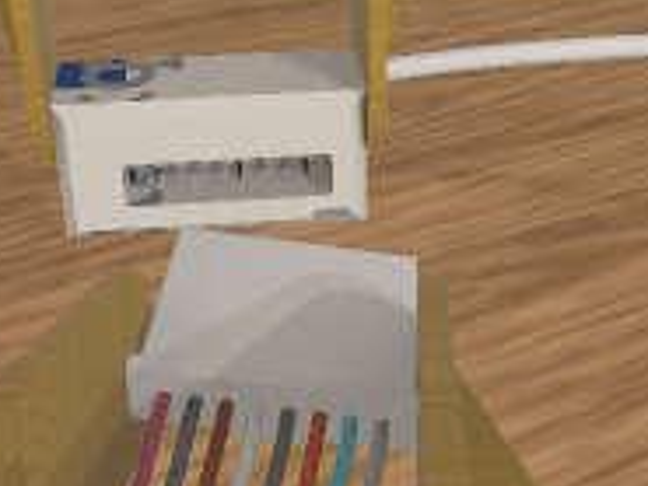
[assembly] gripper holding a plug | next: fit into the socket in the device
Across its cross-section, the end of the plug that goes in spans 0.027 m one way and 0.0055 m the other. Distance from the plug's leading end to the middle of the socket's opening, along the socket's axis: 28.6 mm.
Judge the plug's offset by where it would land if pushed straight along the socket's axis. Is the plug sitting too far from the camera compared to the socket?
No

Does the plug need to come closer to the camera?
No.

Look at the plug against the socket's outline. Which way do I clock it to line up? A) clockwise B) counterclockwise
B

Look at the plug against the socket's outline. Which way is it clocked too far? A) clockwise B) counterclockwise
A

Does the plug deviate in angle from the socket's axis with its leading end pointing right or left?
right

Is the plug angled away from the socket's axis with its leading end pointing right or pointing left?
right

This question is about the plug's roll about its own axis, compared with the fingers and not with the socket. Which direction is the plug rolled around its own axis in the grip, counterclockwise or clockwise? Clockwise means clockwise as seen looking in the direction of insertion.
clockwise

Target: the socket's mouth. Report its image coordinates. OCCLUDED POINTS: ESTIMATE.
[228, 180]

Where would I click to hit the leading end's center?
[297, 261]

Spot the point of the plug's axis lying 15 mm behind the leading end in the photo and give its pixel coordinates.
[284, 336]

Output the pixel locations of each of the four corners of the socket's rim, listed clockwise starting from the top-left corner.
[121, 165], [332, 153], [332, 195], [126, 207]

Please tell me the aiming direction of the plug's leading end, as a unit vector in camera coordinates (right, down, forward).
[0.06, -0.52, 0.85]

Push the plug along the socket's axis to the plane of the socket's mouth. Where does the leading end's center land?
[281, 151]
